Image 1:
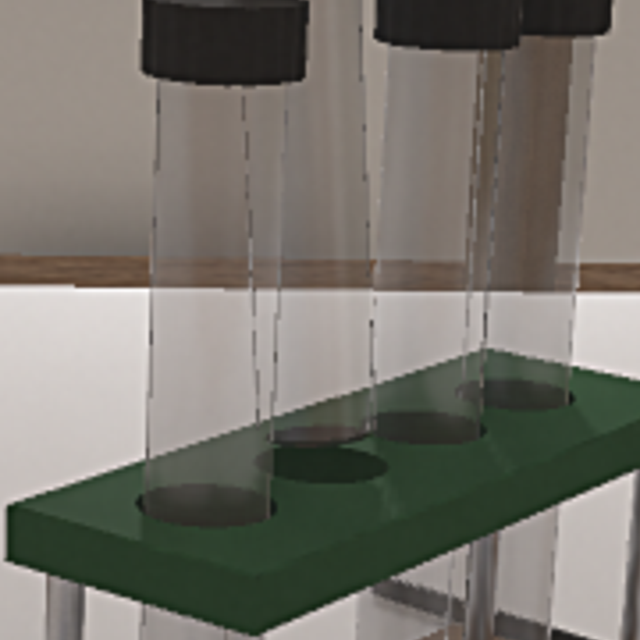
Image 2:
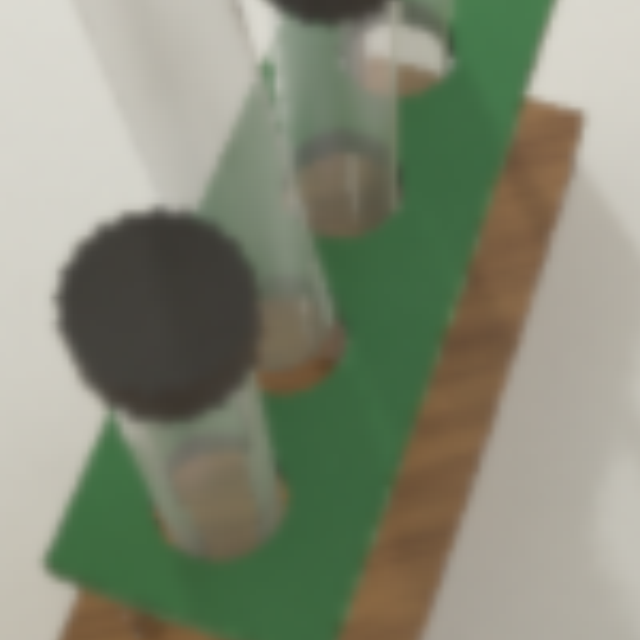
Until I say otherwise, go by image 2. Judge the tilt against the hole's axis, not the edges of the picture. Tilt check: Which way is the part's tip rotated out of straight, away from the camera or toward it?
The tip is rotated 4° toward the camera.
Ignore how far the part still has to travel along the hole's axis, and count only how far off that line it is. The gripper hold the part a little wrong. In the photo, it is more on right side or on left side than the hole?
Left side
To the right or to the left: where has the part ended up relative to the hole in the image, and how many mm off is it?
To the left, 0.8 mm
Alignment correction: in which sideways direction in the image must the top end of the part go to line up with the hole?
Right
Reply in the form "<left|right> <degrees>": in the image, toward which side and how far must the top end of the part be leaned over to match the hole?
right 6
